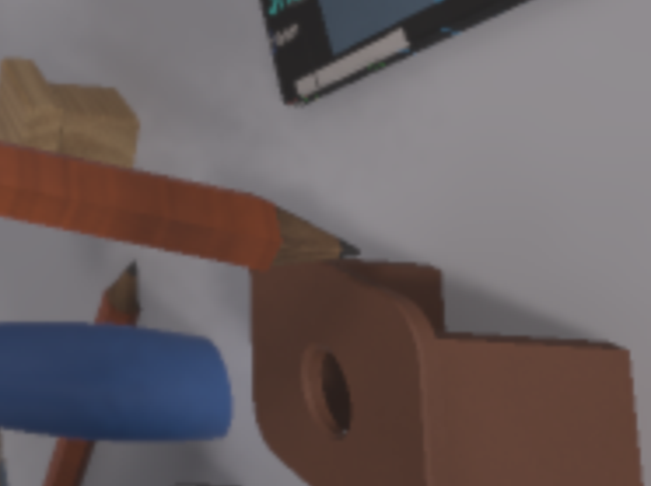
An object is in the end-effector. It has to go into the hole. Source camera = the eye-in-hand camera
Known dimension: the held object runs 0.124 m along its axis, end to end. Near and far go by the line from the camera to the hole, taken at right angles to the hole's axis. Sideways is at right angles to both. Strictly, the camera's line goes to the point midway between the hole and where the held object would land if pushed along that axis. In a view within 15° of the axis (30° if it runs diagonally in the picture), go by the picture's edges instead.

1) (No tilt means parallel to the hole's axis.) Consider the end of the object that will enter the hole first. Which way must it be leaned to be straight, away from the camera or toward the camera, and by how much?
Toward the camera, 4°
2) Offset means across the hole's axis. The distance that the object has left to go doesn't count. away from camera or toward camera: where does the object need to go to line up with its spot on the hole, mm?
away from camera, 19 mm
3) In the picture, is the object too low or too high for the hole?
It's too high in the picture.
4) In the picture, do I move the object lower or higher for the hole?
Move it lower in the picture.
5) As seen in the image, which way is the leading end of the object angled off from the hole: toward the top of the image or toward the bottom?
bottom
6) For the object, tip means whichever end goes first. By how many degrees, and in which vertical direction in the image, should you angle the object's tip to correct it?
7° up
